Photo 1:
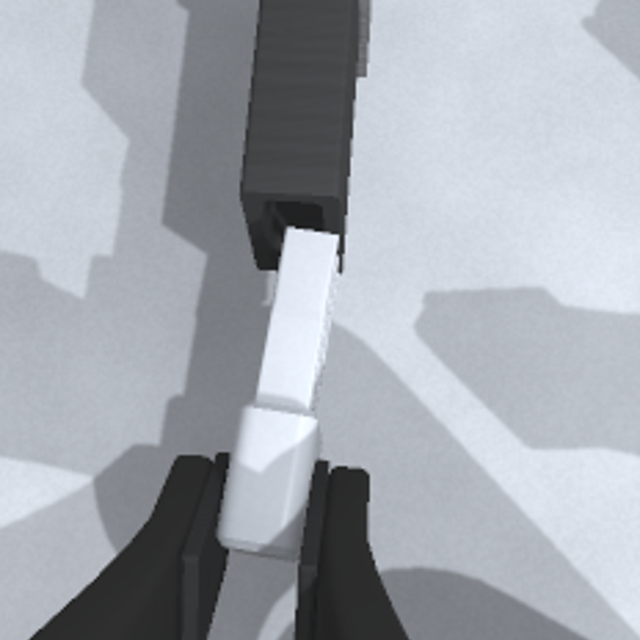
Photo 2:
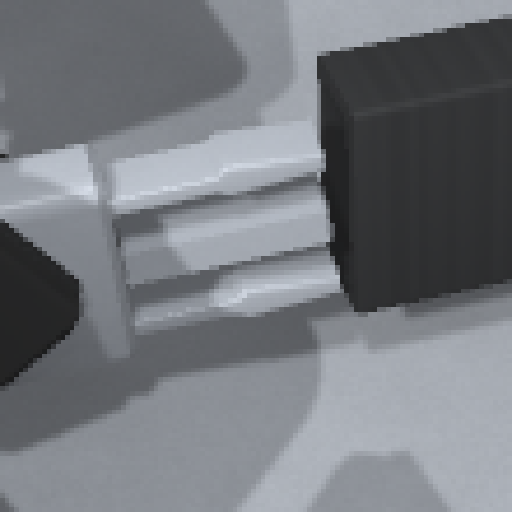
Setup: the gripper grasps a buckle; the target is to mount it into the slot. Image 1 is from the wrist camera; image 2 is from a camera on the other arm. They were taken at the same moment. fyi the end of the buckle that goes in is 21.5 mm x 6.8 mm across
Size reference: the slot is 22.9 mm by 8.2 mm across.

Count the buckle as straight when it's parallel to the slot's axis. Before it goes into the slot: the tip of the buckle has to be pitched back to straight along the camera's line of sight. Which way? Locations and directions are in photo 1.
Away from the lens
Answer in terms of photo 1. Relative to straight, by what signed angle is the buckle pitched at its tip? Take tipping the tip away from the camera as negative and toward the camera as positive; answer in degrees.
+5°
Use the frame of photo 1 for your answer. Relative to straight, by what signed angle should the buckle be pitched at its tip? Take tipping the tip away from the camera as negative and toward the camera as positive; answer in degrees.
-5°
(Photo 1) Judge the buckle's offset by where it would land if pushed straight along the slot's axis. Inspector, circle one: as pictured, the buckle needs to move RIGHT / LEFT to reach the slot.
Left
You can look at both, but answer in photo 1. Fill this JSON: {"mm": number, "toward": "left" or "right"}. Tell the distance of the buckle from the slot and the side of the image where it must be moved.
{"mm": 3, "toward": "left"}
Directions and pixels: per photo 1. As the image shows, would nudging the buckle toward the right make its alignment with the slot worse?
Yes
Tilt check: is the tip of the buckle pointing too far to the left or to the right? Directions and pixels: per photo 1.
right
